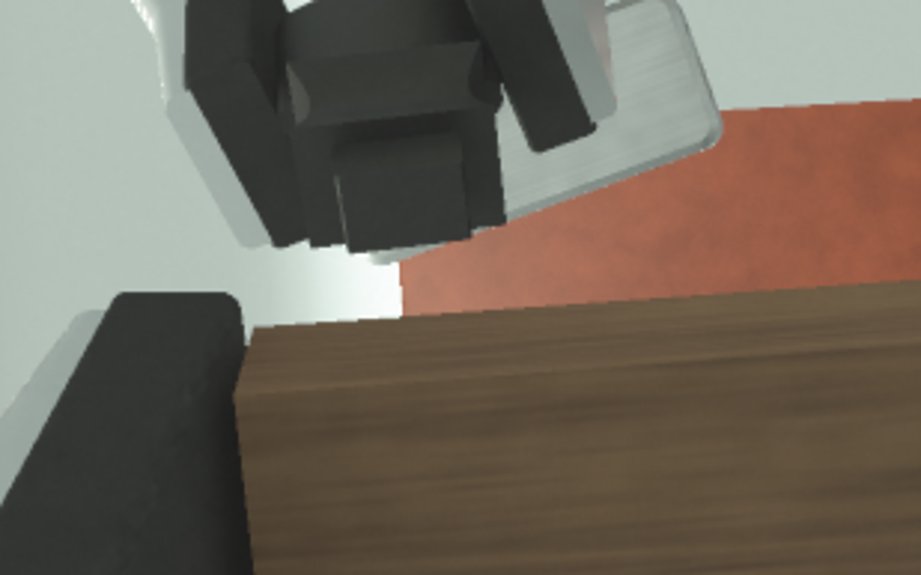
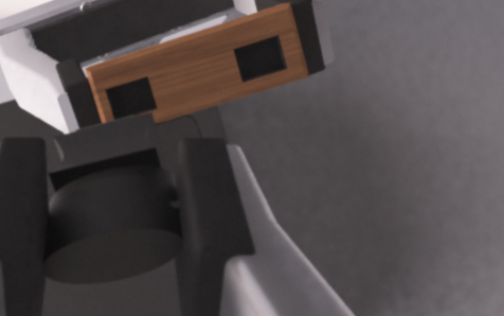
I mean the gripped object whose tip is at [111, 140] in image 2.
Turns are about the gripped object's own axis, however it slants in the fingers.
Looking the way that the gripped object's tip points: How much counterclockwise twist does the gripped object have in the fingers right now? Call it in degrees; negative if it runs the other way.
16
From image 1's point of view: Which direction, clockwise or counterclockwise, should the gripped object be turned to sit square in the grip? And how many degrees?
counterclockwise, 16°
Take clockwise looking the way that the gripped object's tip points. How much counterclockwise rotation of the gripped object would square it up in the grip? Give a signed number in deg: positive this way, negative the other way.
-16
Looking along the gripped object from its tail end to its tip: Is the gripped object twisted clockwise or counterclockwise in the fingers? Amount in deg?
counterclockwise, 16°
